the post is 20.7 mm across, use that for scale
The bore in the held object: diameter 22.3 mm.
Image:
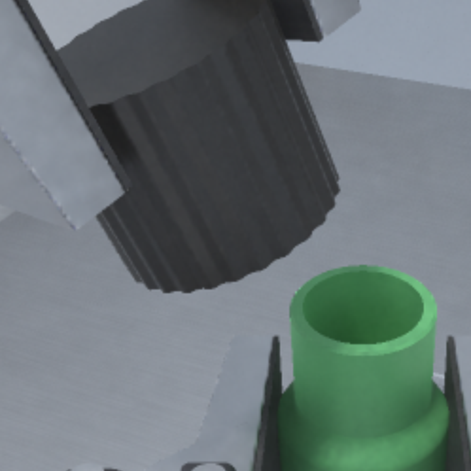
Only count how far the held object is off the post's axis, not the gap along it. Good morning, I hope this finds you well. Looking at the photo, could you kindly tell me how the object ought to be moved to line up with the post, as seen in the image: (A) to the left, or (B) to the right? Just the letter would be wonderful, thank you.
B

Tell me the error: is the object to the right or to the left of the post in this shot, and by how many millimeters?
To the left, 16.3 millimeters

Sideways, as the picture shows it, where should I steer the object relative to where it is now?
Further right

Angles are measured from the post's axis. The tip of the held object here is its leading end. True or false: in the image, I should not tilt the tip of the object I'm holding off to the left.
False

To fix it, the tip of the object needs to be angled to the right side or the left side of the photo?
It needs to be angled to the left side.

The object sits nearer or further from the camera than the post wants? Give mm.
Nearer, 4.7 mm.
